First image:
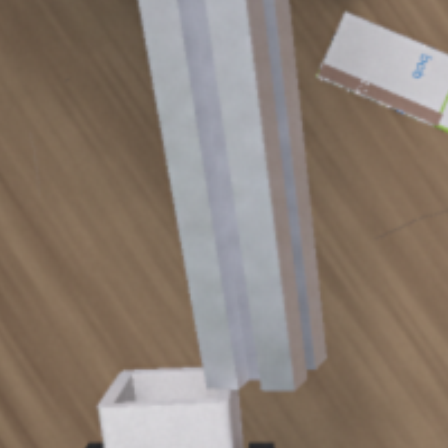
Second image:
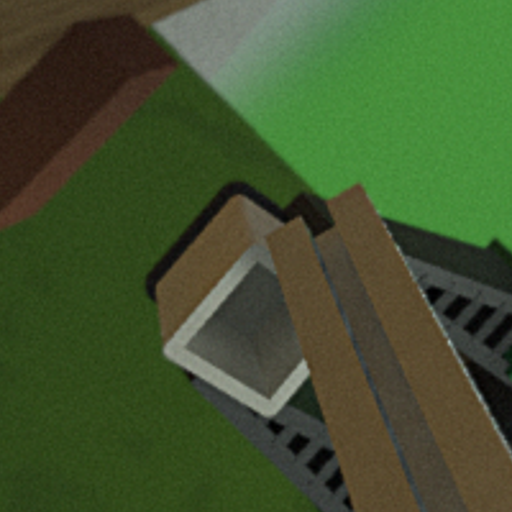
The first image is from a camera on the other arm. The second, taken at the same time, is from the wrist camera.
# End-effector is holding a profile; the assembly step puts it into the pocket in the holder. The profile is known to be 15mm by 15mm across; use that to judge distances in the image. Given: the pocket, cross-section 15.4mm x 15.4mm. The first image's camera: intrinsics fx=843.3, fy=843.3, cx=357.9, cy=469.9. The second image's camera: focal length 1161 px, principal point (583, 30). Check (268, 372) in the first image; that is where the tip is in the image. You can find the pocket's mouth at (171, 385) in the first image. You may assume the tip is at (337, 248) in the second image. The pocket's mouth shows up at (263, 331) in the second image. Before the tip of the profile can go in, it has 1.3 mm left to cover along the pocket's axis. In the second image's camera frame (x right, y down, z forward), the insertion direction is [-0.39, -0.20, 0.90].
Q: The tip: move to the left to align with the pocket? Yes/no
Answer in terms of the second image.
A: Yes

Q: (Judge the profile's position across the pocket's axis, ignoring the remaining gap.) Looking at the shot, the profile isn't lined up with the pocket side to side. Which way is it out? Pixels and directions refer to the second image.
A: Right

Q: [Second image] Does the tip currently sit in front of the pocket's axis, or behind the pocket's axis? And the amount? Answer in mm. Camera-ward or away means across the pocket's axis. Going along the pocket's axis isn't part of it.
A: 7.8 mm in front

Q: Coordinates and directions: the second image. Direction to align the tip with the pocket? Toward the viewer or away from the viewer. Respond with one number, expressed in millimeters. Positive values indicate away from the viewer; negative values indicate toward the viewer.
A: 7.8

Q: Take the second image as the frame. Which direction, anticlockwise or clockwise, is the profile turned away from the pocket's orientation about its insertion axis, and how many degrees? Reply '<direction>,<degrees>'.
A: clockwise,21

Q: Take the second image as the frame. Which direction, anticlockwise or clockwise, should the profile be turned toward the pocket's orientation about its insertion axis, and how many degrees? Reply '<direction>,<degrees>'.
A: anticlockwise,21

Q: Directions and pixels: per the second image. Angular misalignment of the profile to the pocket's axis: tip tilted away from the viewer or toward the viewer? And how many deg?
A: 4 degrees toward

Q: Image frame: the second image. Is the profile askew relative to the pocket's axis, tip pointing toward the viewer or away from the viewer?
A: Toward
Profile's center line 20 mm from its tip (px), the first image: (251, 248)
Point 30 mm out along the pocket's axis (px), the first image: (147, 191)
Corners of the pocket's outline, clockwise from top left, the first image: (132, 373), (223, 369), (214, 398), (113, 403)
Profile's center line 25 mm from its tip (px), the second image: (376, 337)
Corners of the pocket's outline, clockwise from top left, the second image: (256, 261), (339, 316), (269, 400), (183, 347)
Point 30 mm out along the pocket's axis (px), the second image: (298, 440)
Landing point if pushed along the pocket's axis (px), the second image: (335, 245)
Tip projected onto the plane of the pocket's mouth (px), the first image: (269, 380)

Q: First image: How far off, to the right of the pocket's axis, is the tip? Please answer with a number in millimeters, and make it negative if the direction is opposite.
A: 15.7

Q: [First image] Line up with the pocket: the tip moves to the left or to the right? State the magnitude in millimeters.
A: 15.7 mm left

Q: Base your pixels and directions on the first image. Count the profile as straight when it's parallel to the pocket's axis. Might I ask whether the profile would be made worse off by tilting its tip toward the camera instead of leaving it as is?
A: No
